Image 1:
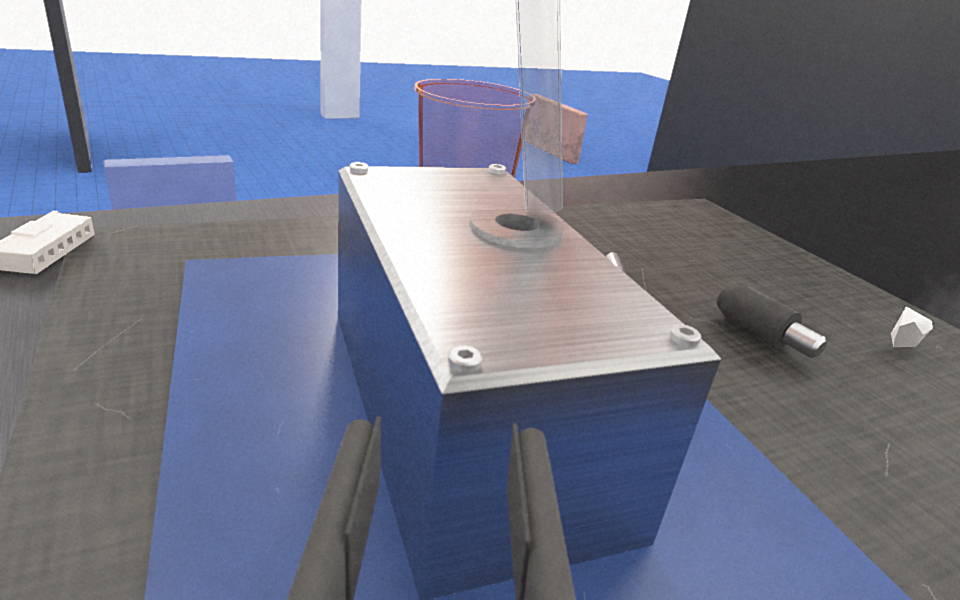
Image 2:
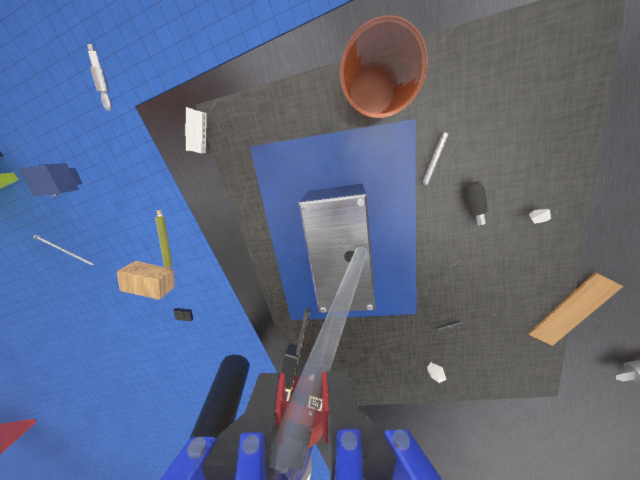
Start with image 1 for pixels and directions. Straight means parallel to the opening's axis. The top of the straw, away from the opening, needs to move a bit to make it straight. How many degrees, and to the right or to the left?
11° to the right
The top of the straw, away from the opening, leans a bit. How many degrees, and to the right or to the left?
11° to the left
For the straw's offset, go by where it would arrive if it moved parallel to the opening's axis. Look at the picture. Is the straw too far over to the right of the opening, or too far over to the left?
right
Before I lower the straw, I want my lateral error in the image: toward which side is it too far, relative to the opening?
The right.
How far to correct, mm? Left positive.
6.5 mm
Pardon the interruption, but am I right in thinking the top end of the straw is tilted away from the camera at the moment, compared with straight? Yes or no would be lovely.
No
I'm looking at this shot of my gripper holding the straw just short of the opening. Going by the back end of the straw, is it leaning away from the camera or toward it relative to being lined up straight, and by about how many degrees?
Toward the camera, 4°
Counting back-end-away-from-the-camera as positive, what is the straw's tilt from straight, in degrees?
-4 degrees
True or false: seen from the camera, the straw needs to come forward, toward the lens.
True
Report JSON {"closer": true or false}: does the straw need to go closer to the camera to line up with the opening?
{"closer": true}
